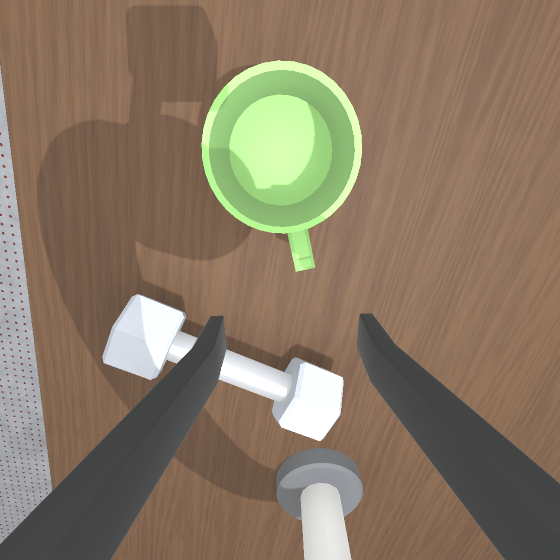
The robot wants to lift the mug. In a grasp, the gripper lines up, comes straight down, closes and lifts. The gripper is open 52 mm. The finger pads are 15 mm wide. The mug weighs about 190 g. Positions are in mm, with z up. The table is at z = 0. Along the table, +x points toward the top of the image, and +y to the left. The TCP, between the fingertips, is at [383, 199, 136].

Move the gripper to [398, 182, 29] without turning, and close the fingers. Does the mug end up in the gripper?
Yes
